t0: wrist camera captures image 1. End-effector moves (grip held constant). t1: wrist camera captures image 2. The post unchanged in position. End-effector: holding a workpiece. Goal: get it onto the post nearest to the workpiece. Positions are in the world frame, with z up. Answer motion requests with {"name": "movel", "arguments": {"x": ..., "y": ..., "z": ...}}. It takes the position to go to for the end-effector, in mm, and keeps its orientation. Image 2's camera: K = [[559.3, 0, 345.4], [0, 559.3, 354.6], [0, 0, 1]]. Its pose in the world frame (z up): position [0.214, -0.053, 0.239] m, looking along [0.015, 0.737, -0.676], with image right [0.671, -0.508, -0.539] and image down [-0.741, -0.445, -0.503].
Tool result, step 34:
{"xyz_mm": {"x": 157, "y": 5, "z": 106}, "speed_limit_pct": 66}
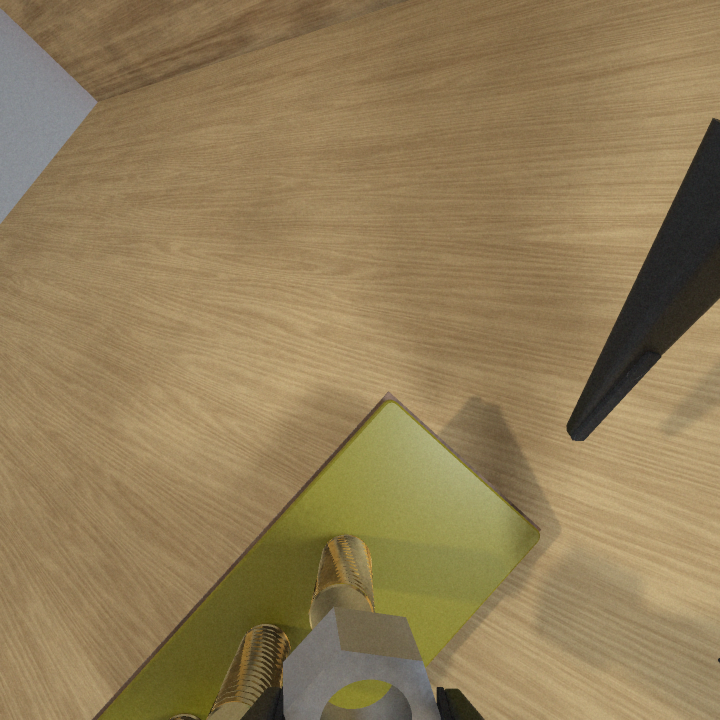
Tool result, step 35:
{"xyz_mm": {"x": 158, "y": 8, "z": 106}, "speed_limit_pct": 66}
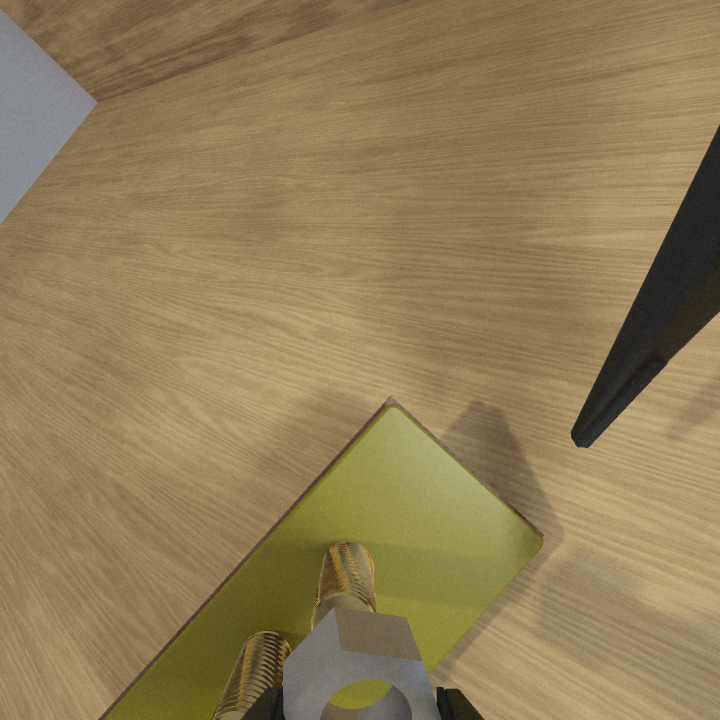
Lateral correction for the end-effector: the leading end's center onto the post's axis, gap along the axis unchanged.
{"name": "movel", "arguments": {"x": 156, "y": 10, "z": 108}}
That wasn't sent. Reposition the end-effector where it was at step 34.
{"name": "movel", "arguments": {"x": 157, "y": 5, "z": 106}}
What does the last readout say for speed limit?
66%
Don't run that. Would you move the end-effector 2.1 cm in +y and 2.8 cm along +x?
{"name": "movel", "arguments": {"x": 186, "y": 29, "z": 106}}
